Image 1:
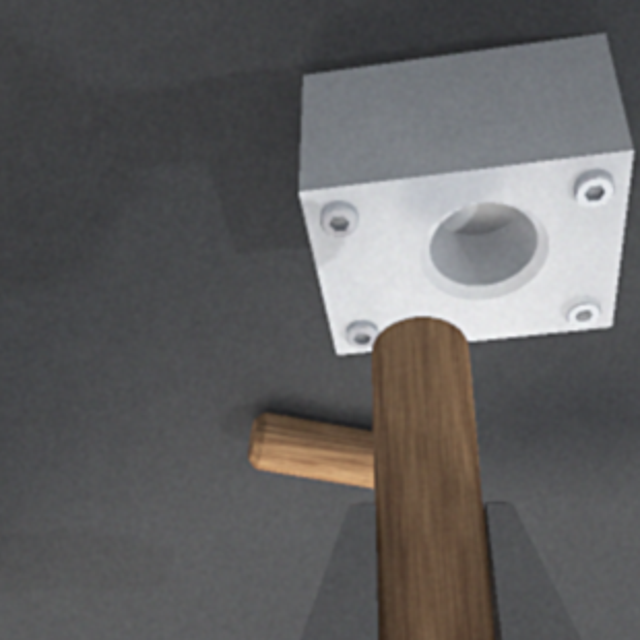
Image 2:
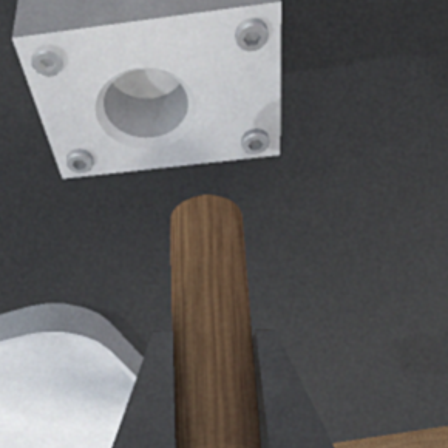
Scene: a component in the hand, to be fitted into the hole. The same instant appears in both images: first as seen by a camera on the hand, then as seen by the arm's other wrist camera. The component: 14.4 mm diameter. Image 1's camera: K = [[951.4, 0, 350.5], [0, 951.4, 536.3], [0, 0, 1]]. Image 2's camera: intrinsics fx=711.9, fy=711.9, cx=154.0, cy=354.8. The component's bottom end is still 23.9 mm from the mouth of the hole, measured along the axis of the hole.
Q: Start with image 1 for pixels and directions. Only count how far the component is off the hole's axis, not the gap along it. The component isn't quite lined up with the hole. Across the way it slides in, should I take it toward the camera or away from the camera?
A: away

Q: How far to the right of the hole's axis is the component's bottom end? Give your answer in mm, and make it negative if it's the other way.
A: -11.2

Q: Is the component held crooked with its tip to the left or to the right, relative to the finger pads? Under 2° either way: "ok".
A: ok

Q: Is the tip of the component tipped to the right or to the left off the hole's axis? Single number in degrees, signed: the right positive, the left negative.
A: 0

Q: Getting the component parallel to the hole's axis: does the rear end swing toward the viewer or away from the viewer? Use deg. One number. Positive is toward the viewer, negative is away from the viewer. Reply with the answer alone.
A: 0
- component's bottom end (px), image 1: [419, 340]
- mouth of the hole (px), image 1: [484, 253]
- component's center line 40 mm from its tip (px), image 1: [432, 574]
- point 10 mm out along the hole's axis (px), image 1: [488, 297]
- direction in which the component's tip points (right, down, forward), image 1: [0.00, -0.86, 0.52]
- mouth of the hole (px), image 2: [146, 110]
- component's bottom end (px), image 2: [205, 212]
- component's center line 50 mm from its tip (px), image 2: [217, 442]
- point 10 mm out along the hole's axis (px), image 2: [145, 144]
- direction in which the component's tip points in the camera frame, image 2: [0.00, -0.87, 0.50]
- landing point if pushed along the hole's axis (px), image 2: [201, 129]
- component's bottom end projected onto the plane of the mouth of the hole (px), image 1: [413, 229]
